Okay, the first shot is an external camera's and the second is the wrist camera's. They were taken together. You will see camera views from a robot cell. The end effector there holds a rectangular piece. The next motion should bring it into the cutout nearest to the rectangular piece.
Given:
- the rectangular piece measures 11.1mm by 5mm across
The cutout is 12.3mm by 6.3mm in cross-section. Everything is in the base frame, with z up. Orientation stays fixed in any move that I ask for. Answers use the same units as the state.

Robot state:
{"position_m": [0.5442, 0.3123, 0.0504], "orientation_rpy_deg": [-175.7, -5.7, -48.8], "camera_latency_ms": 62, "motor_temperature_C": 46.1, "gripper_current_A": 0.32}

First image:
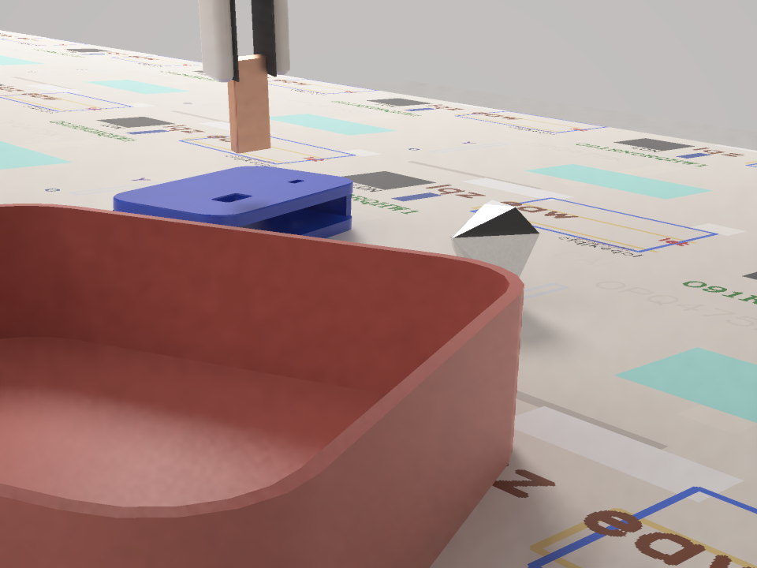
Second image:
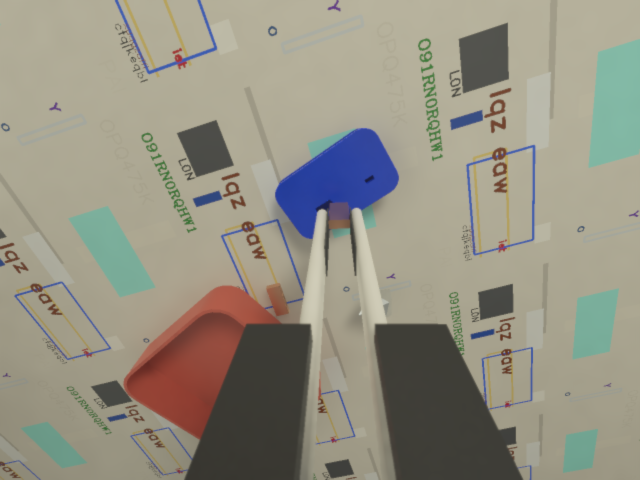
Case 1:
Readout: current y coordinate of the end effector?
0.3123
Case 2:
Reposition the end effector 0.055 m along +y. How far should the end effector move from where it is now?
[0.0000, 0.0550, 0.0000]
